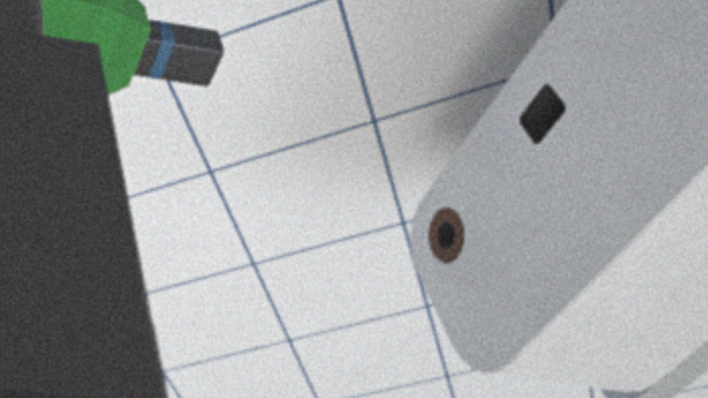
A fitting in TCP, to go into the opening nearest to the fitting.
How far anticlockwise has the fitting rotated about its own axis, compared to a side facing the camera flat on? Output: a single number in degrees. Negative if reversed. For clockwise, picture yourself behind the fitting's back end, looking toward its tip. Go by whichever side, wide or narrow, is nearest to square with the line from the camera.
-35
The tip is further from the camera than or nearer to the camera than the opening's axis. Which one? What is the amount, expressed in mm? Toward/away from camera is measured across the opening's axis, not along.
further, 0.1 mm
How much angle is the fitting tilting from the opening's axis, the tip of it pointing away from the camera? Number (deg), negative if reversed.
0
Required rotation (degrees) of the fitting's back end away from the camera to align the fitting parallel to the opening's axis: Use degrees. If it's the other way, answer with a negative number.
0
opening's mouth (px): (541, 114)
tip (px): (213, 58)
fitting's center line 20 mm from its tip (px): (104, 41)
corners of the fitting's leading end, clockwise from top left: (218, 30), (225, 51), (208, 87), (202, 66)
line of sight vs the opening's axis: 51 degrees
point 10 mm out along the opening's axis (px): (491, 106)
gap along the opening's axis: 63.6 mm
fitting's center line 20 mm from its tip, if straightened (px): (104, 41)
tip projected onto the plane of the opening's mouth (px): (541, 111)
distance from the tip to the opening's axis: 0.6 mm
